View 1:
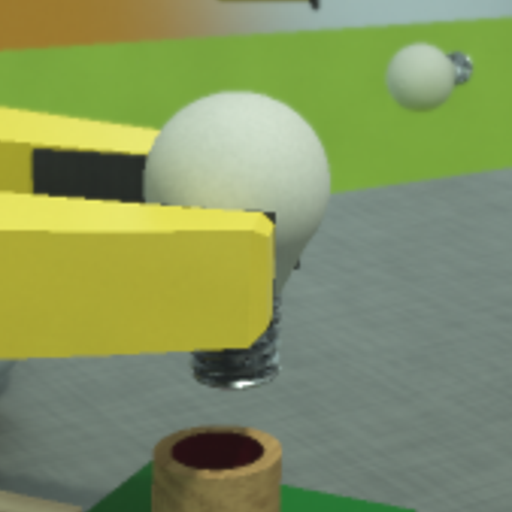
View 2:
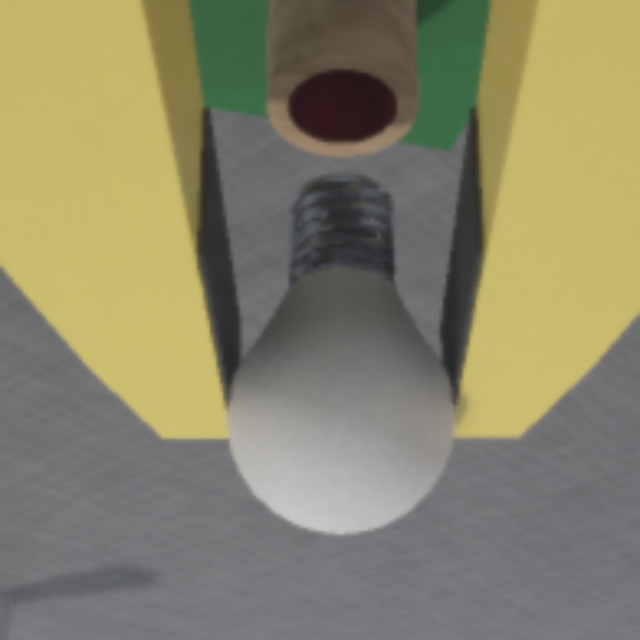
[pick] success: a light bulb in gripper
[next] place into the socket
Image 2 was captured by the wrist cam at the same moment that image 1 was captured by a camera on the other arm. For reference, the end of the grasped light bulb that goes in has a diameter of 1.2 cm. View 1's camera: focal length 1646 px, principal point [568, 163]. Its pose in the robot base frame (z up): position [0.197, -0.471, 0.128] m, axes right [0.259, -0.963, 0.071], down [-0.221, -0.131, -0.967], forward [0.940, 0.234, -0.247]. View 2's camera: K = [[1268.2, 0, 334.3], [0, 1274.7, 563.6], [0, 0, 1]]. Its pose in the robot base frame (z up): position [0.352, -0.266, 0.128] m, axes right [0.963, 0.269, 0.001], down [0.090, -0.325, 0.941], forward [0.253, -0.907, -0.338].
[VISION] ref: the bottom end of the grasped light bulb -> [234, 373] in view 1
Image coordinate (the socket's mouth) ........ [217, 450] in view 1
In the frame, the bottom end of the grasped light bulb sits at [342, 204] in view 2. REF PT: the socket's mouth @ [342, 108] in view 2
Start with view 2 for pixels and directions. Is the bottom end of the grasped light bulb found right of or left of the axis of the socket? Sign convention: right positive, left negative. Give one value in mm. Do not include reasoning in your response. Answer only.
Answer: 0.0

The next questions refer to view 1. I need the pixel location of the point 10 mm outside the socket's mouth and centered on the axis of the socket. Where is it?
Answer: [219, 381]

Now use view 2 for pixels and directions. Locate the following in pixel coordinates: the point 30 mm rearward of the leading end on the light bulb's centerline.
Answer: [340, 451]

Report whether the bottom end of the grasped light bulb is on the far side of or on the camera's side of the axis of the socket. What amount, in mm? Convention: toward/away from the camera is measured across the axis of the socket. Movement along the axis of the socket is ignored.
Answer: far side, 2.0 mm

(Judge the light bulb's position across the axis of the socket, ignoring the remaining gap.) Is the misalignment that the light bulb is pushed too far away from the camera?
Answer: Yes

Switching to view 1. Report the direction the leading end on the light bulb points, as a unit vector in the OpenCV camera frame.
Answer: [-0.07, 0.96, 0.26]

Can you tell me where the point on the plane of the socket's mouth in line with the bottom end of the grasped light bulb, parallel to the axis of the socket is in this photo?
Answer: [232, 451]

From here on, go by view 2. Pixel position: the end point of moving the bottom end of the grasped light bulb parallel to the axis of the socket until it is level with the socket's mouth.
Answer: [342, 119]

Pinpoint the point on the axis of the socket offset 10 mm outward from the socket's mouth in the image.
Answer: [342, 183]

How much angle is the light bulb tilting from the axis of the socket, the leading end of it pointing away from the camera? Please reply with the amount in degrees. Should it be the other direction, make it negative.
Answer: 0
